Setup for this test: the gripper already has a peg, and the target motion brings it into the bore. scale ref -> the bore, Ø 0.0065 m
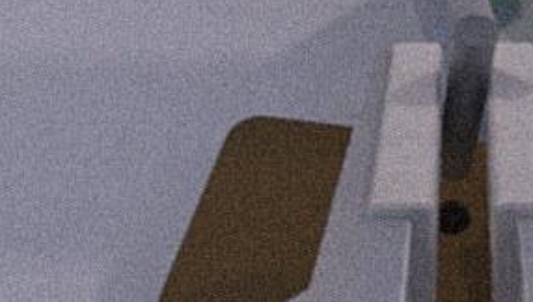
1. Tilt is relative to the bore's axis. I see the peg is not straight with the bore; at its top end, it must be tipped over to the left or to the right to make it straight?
It must be tipped to the left.
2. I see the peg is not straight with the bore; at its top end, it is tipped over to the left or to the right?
It is tipped to the right.
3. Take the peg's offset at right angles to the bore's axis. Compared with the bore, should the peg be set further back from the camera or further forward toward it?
Further forward
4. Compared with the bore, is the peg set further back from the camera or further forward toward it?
Further back
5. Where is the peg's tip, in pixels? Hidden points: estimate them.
(454, 164)
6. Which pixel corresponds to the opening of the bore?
(451, 217)
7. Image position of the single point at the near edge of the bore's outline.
(452, 235)
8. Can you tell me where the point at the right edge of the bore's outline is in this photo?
(471, 217)
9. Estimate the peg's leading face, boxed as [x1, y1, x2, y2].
[435, 148, 472, 180]
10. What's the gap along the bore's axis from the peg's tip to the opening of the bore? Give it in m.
0.0092 m
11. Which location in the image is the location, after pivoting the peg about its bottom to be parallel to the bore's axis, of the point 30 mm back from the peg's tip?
(452, 40)
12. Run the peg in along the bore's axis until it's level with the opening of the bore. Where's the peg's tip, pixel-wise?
(454, 194)
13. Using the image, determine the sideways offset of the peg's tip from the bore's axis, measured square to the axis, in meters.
0.0043 m
